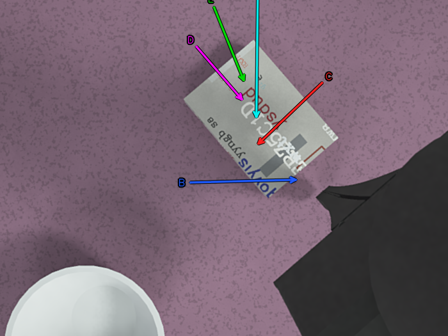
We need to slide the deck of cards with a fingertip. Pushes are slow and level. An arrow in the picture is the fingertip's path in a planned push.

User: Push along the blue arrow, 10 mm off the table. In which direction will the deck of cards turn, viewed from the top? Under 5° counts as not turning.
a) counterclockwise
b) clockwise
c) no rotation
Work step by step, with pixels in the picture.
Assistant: The push goes from (190, 182) to (295, 179).
In the picture, it goes mostly right.
The center of mass is at (258, 119).
The push's line passes below the center of mass.
Pushing right, below the center of mass, turns it counterclockwise.
Answer: a
